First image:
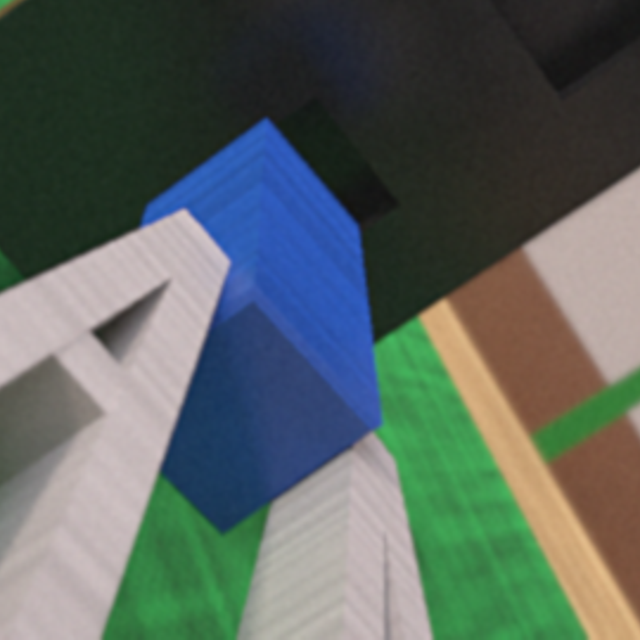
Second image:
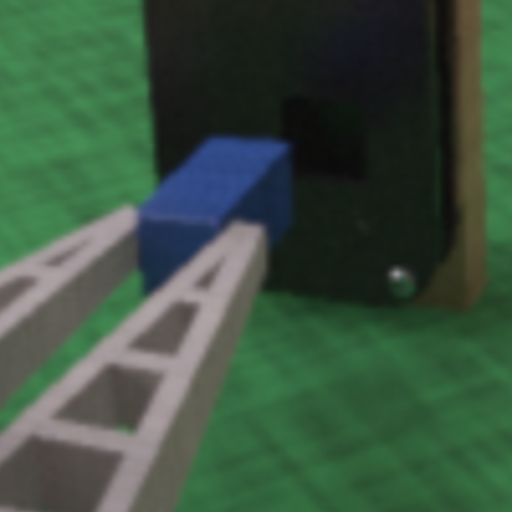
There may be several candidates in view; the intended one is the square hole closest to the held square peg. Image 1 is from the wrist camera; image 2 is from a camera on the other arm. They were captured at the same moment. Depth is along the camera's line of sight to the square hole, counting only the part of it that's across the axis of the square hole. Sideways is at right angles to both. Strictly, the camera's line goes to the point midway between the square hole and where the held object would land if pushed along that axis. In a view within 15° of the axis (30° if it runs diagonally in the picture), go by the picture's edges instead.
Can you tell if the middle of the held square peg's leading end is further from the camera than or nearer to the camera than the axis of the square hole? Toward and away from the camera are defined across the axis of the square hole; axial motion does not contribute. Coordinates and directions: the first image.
Nearer

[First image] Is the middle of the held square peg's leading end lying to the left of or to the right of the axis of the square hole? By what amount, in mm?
Left, 3.6 mm

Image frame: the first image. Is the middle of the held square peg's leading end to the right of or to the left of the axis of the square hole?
Left

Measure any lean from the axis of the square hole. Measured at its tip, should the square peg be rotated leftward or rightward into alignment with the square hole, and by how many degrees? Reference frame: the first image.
Rightward, 5°

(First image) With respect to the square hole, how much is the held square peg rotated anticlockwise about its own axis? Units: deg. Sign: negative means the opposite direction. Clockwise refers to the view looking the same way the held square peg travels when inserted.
1

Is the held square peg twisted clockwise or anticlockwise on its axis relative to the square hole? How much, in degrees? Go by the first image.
Anticlockwise, 1°
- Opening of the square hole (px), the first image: x=301, y=191
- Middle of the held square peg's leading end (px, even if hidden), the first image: x=254, y=213
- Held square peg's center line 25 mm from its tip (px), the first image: x=240, y=385
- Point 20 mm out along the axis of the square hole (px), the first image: x=282, y=284
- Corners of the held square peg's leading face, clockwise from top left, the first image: x=157, y=204, x=265, y=124, x=348, y=222, x=243, y=298
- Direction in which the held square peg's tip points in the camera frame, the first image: [-0.11, -0.30, 0.95]
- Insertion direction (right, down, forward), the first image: [-0.03, -0.27, 0.96]
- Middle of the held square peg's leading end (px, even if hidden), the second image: x=253, y=177
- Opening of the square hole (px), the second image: x=324, y=141
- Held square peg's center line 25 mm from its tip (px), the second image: x=189, y=248
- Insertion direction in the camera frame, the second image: [0.33, -0.28, 0.90]
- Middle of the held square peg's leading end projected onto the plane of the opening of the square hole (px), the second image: x=294, y=136
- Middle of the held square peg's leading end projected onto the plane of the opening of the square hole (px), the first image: x=272, y=151
